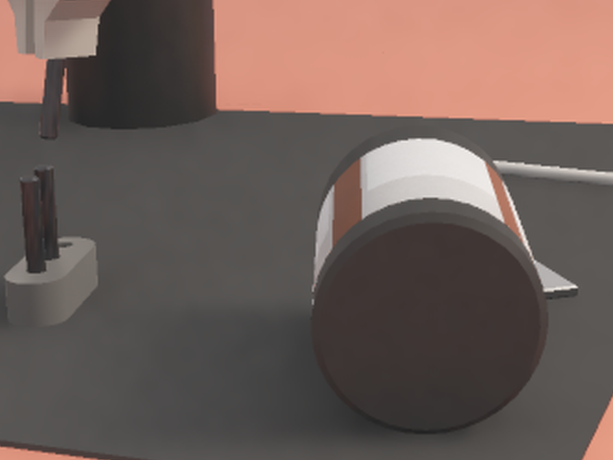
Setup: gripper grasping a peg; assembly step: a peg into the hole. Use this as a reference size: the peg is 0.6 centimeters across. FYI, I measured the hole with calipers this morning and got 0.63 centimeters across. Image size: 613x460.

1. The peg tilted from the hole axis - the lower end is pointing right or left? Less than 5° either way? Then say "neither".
left
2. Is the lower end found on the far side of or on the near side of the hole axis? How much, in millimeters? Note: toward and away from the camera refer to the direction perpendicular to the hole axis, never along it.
Hard to tell from this view: probably between 4.0 mm to the near side and 6.0 mm to the far side. I'd look again from closer, or from another side.
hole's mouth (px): [63, 244]
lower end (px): [48, 138]
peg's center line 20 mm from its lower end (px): [54, 74]
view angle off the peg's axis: 83°
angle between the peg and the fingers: 8°
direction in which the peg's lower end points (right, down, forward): [-0.12, 0.94, 0.33]
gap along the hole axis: 35.1 mm
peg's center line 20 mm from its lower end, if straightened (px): [43, 74]
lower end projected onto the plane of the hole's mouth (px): [55, 245]
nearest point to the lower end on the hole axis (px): [55, 137]
